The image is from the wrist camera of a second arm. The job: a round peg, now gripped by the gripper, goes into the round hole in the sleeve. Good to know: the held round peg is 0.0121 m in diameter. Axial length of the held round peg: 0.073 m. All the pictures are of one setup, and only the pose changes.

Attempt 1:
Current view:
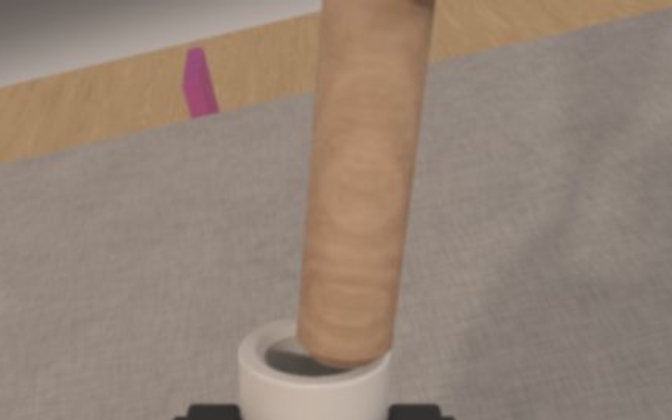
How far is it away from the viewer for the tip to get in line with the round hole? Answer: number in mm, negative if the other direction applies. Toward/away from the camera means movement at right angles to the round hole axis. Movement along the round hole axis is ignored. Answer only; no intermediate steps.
3
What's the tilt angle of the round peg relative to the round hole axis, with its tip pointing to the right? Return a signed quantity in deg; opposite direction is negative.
-5
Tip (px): [342, 355]
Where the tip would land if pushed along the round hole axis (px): [342, 359]
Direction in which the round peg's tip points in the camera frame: [-0.08, 0.86, 0.50]

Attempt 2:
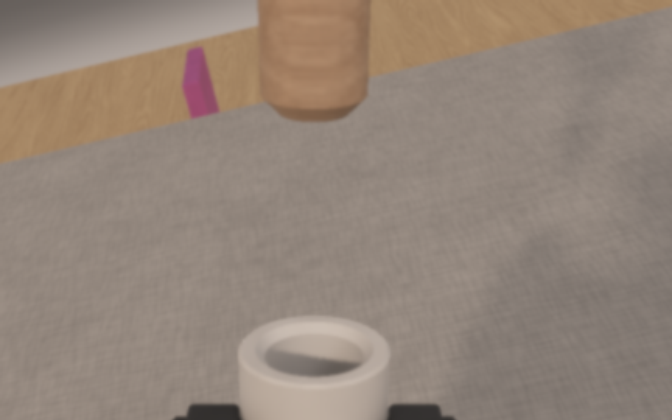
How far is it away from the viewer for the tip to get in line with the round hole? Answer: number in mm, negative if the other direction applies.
0
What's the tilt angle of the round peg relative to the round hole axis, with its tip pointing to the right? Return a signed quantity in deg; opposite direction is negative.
0
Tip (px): [313, 111]
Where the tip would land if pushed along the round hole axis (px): [314, 348]
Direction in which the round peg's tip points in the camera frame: [0.00, 0.83, 0.56]

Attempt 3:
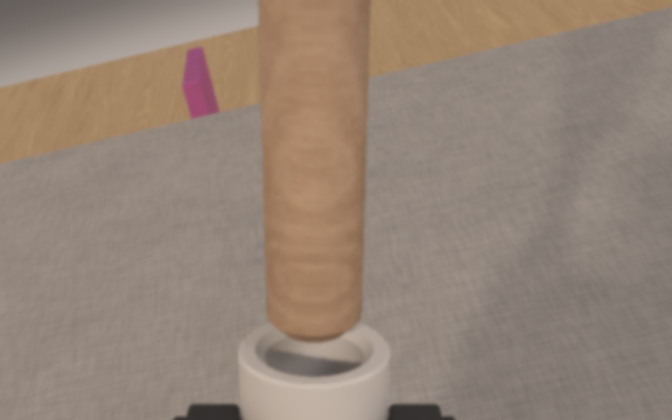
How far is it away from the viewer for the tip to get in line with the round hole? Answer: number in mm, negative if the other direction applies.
0
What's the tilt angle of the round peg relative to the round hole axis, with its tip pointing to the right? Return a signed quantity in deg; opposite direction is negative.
0
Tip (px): [314, 328]
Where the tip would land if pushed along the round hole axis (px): [314, 348]
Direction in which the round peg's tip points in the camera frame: [0.00, 0.83, 0.56]

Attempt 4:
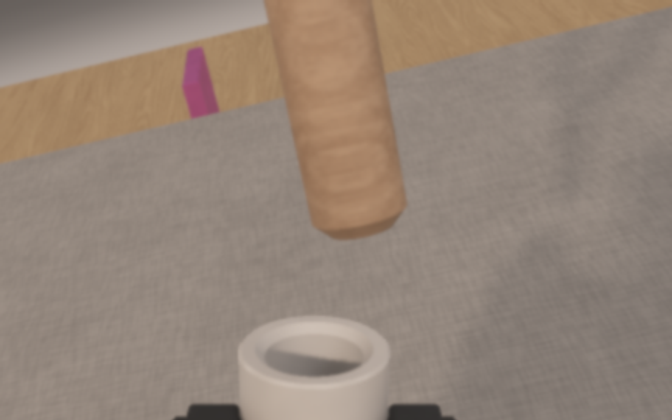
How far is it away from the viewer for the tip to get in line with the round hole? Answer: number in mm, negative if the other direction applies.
-4
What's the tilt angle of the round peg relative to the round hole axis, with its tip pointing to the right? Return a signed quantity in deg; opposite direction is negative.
12
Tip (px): [362, 229]
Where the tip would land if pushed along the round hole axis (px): [359, 332]
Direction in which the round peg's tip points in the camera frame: [0.21, 0.87, 0.44]

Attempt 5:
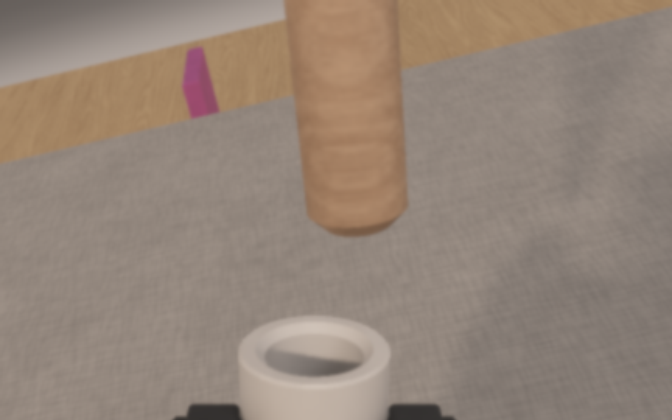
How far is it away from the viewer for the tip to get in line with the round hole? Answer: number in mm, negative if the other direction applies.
0
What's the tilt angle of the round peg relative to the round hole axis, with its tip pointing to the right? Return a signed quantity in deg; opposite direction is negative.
6
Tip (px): [358, 224]
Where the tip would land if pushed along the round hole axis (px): [355, 349]
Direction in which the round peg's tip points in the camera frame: [0.10, 0.82, 0.56]

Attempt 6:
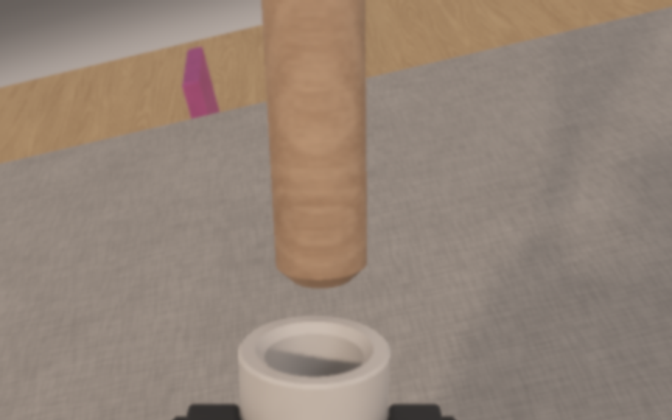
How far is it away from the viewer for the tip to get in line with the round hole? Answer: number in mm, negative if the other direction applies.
-9
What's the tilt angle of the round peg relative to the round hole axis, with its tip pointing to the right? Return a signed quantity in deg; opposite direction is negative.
2
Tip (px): [322, 277]
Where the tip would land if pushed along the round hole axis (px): [321, 318]
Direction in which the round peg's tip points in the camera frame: [0.03, 0.86, 0.51]

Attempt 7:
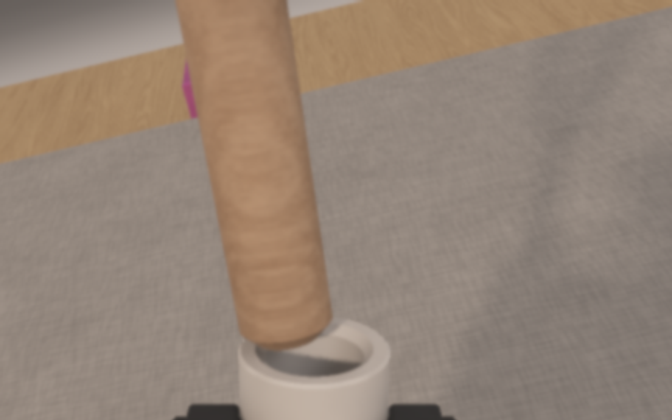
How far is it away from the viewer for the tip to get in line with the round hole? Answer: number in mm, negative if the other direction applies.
0
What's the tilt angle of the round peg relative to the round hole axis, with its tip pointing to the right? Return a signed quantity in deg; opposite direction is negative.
8
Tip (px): [288, 337]
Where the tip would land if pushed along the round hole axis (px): [288, 347]
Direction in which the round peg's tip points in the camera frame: [0.14, 0.85, 0.50]

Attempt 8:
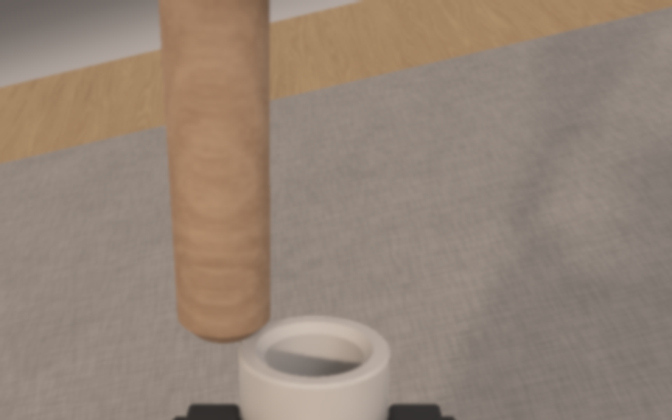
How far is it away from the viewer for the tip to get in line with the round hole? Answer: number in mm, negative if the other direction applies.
-4
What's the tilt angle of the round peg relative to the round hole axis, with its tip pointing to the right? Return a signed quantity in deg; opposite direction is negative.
-1
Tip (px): [224, 328]
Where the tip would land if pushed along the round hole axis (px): [224, 336]
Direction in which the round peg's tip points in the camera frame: [-0.02, 0.81, 0.58]
